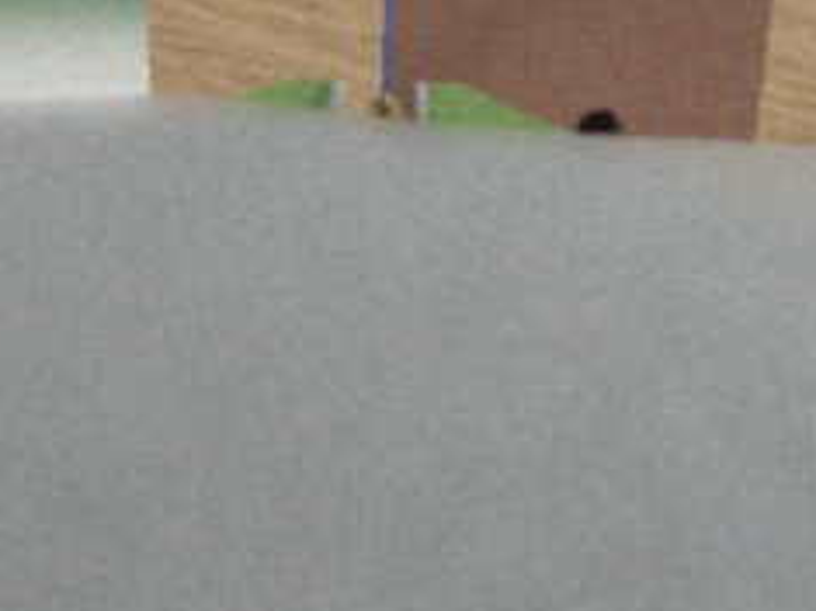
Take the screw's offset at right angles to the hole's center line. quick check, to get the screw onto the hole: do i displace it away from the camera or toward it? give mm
away from the camera, 6.1 mm
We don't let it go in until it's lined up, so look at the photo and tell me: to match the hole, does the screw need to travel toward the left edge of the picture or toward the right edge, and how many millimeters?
Toward the right edge, 25.4 mm
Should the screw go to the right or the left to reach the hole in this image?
The right
